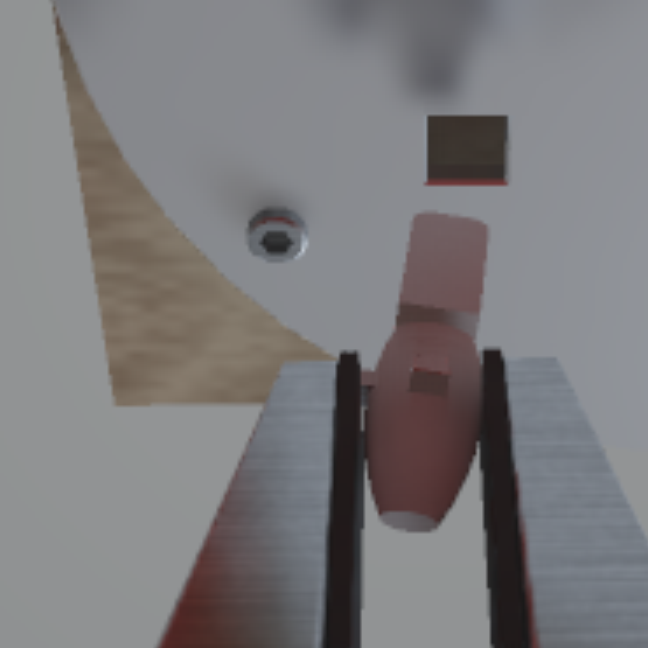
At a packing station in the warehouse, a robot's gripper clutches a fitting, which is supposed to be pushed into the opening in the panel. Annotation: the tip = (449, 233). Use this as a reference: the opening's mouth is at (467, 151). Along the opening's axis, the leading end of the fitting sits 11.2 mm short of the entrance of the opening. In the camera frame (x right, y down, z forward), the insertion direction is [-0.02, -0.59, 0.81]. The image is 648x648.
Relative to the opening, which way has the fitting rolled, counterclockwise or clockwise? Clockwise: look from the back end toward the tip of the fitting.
Clockwise
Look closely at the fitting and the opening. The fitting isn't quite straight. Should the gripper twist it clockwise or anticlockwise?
anticlockwise
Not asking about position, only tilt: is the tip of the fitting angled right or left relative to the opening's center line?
Right
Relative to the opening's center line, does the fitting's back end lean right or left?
Left
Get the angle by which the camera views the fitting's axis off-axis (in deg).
39 degrees
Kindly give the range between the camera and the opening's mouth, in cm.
13.2 cm
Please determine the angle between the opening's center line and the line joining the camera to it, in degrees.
36 degrees
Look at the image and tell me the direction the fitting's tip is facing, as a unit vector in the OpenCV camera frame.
[0.10, -0.59, 0.80]
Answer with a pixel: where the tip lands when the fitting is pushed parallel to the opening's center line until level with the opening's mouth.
(445, 153)
